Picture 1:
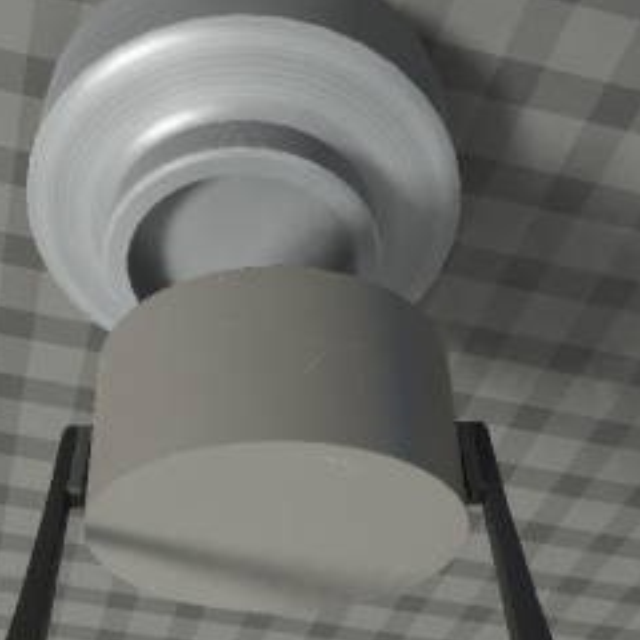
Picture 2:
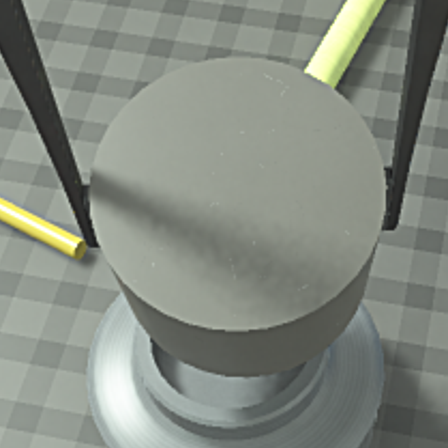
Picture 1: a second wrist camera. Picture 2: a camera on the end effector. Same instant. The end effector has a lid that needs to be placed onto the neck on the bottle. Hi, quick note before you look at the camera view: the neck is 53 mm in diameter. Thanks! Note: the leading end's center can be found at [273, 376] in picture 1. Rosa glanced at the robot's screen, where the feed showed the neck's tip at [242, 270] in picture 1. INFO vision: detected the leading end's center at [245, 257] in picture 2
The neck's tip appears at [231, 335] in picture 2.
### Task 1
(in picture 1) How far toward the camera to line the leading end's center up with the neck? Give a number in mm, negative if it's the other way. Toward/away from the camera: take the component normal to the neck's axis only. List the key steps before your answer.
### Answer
Picture 1: leading end at [273, 376], neck at [242, 270]
Picture 2: leading end at [245, 257], neck at [231, 335]
Let g be the gap along the axis, d the offset away from picture 1's camera, and s the offset to the right in picture 1
s ≈ 5.5 mm
In picture 1 it looks 17.5 mm out along the axis: 0.63 g + 0.77 d - 0.02 s = 17.5
In picture 2 it looks 17.0 mm out along the axis: 0.52 g - 0.85 d - 0.09 s = 17.0
Solving: g = 30.4 mm, d = -2.0 mm
=> -2.0

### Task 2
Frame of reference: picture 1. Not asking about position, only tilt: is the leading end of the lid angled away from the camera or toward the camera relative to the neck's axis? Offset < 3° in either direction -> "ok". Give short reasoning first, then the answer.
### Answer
If it were straight, the lid would be seen about 45° from end-on
It's seen about 56° from end-on
Its tail end leans 56 - 45 = 11° away from the camera, so its leading end points toward the camera
=> Toward

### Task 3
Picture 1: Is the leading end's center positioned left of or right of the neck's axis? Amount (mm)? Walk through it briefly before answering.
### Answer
Leading end at [273, 376], neck at [242, 270]
Gap along the axis ≈ 30.4 mm
Pushed straight on, it lands at [271, 261]
Its miss has a component of 29.3 px right
Scale that way ≈ 5.33 px/mm
Offset = 29.3 / 5.33 = 5.5 mm
=> Right, 5.5 mm
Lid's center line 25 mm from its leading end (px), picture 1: [275, 510]
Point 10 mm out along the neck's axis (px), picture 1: [241, 305]
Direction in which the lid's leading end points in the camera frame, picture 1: [0.01, -0.82, 0.57]
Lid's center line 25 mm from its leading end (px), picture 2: [239, 201]
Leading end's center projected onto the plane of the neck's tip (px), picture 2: [251, 327]

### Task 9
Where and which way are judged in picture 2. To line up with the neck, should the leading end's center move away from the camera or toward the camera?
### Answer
Toward
